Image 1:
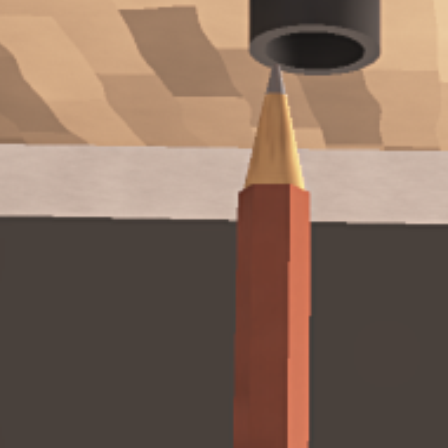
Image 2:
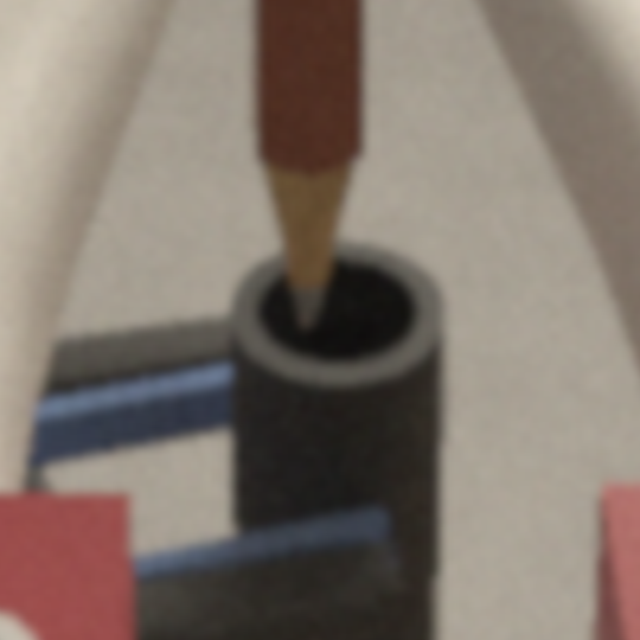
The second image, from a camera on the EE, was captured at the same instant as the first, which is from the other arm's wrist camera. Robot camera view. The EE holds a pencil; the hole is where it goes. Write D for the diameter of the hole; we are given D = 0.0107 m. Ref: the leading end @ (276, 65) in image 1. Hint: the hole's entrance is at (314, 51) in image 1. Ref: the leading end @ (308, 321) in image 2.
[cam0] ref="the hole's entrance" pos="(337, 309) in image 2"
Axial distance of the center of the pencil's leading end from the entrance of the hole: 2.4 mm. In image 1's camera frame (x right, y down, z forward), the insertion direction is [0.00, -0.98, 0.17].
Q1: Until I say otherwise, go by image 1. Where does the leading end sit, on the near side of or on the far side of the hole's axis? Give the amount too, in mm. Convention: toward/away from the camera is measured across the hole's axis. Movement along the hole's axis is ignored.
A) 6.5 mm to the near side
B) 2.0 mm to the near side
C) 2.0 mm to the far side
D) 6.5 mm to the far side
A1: B
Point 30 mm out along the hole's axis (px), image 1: (312, 327)
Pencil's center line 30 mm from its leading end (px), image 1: (272, 346)
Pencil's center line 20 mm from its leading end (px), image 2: (308, 57)
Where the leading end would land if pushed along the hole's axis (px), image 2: (308, 352)
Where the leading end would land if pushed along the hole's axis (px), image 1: (276, 43)
